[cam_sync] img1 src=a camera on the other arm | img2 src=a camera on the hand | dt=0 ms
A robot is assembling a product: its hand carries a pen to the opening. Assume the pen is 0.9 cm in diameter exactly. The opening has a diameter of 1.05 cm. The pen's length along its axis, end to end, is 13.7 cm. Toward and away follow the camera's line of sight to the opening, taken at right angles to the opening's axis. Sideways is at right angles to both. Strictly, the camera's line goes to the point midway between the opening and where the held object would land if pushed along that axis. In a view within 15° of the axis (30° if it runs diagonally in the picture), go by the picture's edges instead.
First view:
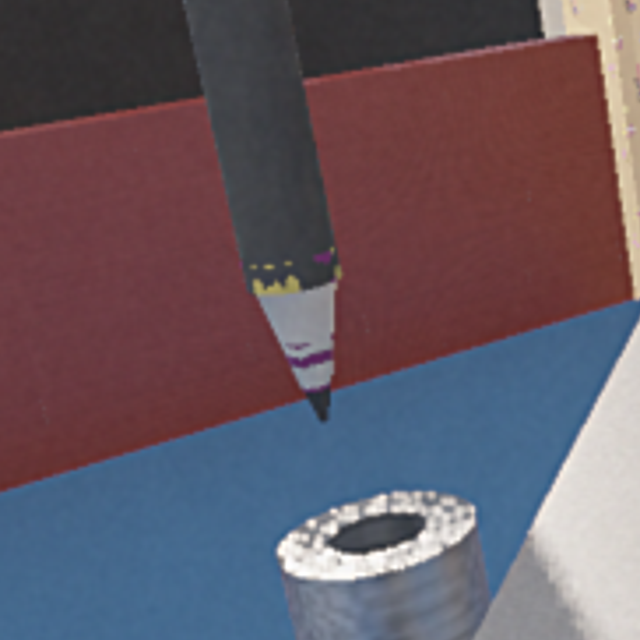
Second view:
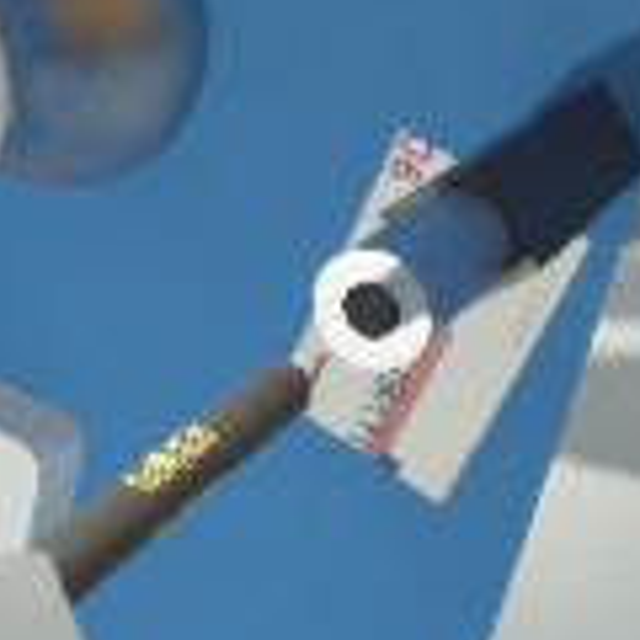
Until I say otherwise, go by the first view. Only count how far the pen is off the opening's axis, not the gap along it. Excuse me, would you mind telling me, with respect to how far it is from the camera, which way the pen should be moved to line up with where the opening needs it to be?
Farther from the camera
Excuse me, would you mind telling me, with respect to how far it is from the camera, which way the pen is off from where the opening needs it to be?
Too near the camera
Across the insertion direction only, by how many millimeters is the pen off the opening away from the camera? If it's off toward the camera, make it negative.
-3 mm
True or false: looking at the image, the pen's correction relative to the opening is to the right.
True
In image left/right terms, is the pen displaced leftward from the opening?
Yes
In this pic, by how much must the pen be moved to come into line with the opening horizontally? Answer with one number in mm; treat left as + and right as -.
-3 mm
